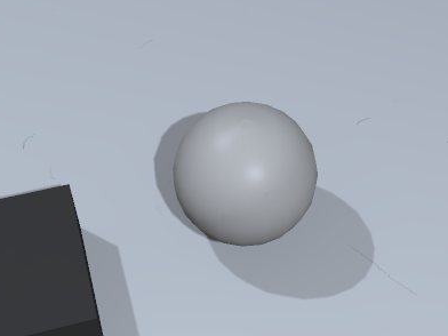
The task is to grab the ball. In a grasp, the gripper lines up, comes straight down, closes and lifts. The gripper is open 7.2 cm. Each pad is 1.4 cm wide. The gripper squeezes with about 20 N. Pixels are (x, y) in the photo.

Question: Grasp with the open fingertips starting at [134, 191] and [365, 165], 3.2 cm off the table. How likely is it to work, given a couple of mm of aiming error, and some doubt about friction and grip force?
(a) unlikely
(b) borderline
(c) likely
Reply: b
